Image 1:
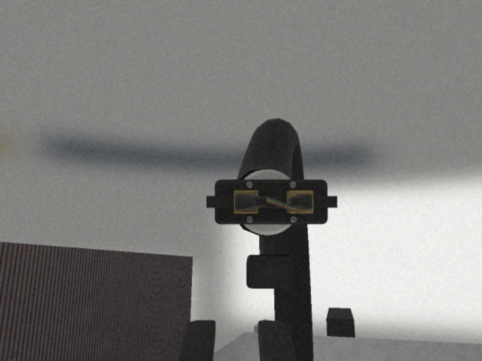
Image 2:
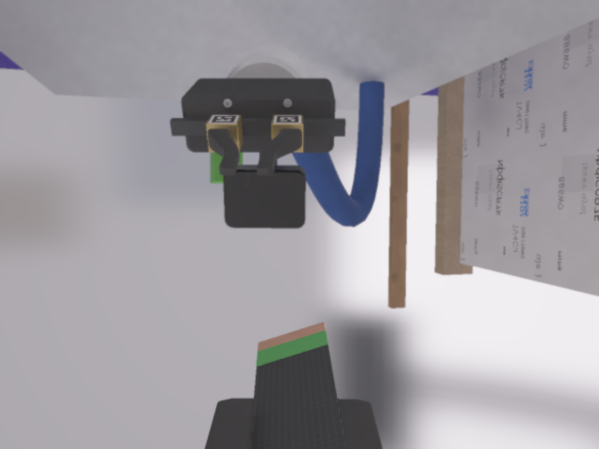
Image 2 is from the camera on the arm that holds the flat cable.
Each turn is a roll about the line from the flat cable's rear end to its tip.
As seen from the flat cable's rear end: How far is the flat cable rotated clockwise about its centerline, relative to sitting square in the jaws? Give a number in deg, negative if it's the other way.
-19

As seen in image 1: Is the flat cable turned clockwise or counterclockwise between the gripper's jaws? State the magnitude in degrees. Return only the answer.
clockwise, 19°

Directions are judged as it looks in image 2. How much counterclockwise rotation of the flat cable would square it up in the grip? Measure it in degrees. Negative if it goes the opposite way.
-19
